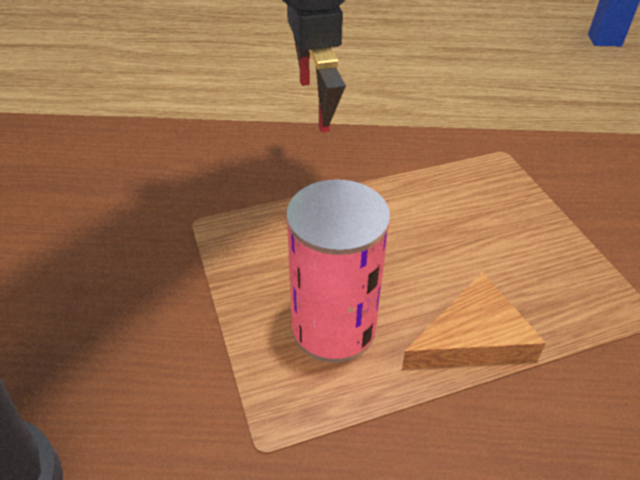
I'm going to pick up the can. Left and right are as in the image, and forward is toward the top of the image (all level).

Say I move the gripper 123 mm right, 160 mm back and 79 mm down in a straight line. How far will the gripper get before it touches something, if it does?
All the way
